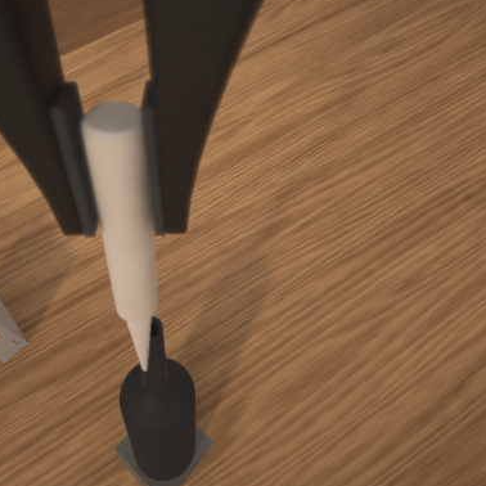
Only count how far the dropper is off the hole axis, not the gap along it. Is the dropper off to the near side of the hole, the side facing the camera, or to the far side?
near
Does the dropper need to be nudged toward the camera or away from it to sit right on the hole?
Away from it
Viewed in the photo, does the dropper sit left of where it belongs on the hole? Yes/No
Yes
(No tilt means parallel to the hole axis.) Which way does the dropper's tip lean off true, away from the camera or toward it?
Away
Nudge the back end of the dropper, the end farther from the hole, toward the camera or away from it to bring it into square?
Away from it
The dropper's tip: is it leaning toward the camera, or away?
away
